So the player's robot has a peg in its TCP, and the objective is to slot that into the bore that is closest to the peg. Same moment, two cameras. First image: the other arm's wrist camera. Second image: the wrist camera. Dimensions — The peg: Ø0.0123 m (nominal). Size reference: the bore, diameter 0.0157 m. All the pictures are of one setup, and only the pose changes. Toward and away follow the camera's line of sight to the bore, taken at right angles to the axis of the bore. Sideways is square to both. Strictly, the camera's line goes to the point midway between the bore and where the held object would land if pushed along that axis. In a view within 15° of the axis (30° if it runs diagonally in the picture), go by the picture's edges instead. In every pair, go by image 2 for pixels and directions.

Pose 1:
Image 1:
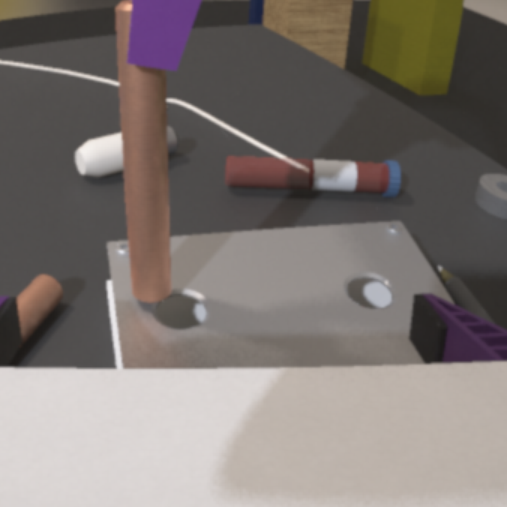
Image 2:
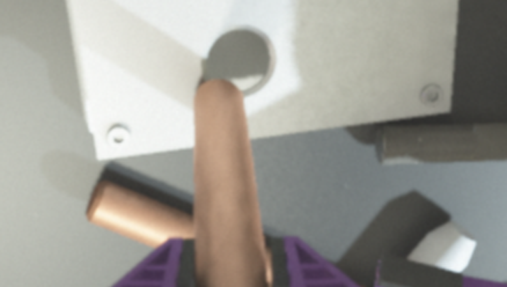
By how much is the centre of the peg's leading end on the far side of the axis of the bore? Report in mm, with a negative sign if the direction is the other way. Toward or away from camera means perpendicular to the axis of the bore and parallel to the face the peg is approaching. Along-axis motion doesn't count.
5.5
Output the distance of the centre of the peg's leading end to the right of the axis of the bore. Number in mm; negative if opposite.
-8.5
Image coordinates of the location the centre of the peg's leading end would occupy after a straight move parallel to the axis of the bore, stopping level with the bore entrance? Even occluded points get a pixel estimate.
(217, 98)

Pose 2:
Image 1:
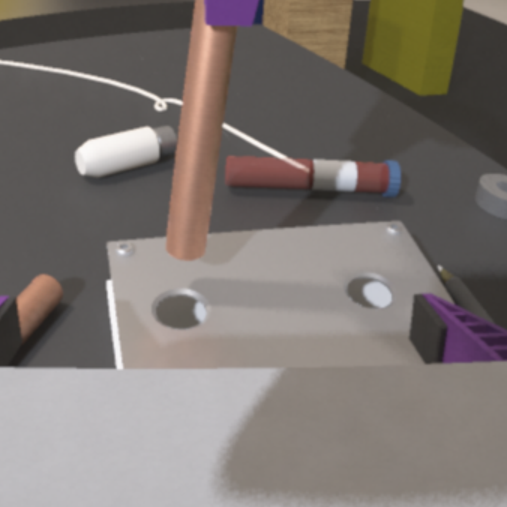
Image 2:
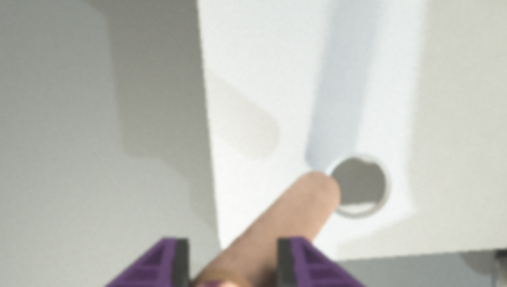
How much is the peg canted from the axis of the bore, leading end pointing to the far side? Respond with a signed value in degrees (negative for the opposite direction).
11
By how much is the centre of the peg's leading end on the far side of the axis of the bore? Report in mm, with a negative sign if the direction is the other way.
-6.0
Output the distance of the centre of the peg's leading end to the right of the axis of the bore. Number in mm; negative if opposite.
-10.4
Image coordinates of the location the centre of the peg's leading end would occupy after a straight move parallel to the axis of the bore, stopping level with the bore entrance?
(311, 179)

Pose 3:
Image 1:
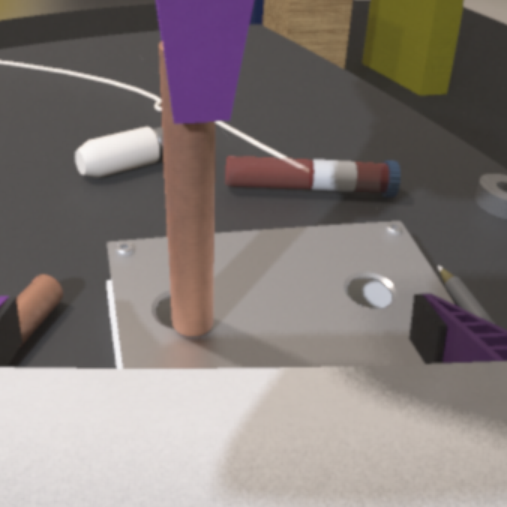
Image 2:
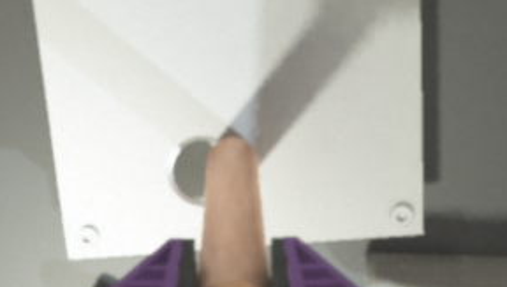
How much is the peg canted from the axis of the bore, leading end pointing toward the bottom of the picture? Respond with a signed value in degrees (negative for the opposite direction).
-3
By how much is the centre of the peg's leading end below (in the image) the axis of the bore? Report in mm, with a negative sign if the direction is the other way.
-3.0
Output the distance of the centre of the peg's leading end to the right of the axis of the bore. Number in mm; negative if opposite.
7.2
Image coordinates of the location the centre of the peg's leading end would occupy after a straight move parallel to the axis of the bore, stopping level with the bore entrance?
(232, 160)

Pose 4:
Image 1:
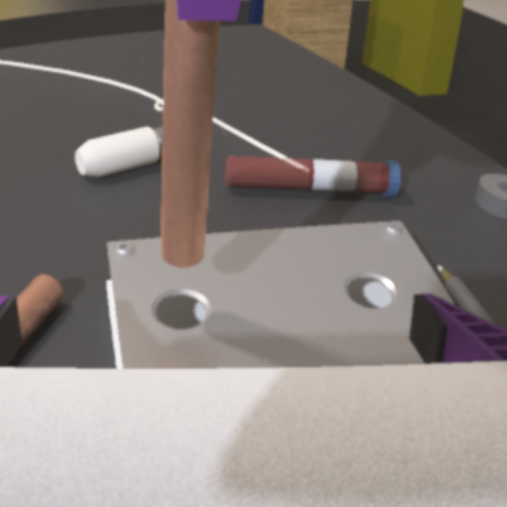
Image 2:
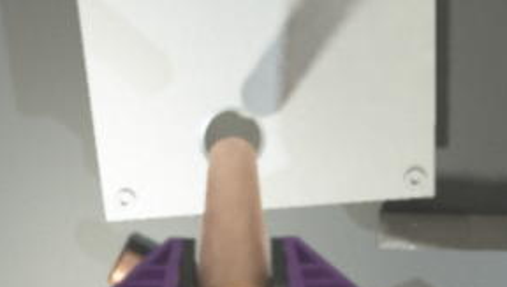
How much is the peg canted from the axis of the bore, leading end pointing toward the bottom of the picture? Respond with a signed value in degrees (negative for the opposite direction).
0
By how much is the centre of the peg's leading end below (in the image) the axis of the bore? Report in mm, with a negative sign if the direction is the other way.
0.0
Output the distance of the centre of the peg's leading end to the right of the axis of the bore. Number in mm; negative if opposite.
0.0
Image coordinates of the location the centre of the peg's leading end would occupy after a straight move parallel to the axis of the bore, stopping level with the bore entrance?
(232, 139)
